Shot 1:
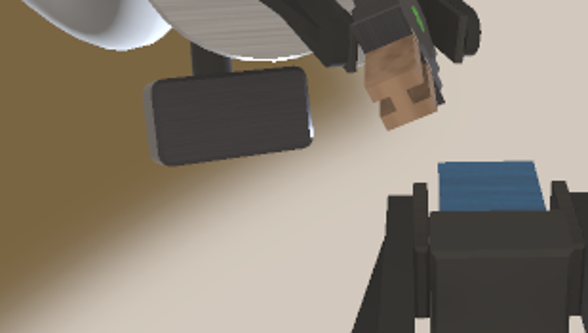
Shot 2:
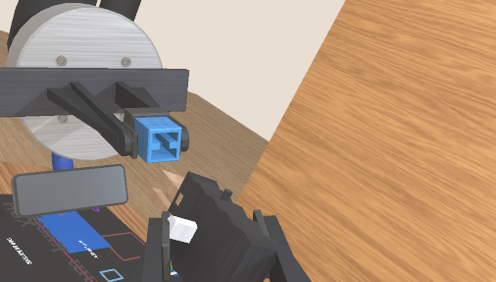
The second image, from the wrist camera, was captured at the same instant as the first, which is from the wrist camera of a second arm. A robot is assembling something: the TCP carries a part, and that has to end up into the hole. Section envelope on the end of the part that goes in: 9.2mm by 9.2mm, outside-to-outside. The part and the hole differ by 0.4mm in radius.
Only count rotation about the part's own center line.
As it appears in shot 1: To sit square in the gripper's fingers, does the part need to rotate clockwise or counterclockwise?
clockwise
